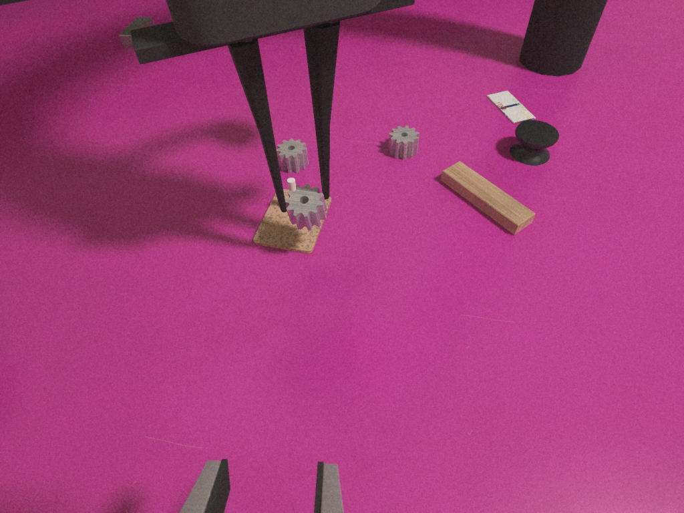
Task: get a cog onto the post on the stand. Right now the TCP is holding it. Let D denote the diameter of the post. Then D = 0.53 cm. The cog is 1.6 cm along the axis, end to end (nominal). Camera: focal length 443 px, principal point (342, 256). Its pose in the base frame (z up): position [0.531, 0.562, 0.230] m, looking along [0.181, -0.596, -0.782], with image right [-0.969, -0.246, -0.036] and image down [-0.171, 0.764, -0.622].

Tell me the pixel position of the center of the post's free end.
(291, 180)
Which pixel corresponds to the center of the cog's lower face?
(308, 214)
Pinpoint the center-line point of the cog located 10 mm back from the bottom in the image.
(305, 205)
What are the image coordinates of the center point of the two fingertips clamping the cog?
(305, 203)
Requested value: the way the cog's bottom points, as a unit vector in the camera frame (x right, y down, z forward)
[0.09, 0.46, 0.88]
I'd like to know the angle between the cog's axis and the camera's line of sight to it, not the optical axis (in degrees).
34
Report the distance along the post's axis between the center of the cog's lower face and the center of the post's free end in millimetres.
2.4 mm
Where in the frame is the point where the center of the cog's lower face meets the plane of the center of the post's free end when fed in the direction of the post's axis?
(308, 217)
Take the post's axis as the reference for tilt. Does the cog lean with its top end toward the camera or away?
toward
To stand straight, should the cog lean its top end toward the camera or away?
away
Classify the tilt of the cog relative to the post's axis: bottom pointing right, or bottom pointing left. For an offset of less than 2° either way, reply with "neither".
right
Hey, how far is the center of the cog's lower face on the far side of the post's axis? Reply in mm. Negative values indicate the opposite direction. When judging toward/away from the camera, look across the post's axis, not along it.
-36.4
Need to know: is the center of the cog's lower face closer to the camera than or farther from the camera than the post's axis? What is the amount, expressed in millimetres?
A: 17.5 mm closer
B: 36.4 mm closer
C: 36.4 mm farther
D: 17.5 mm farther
B
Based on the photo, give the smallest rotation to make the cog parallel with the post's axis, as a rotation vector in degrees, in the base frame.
[11, 0, 0]
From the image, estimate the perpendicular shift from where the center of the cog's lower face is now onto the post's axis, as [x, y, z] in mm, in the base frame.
[21.6, -30.3, 0.0]
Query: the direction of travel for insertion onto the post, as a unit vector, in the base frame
[0.00, 0.00, -1.00]
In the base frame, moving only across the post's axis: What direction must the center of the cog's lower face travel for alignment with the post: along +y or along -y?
-y
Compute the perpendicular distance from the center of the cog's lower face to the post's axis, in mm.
37.2
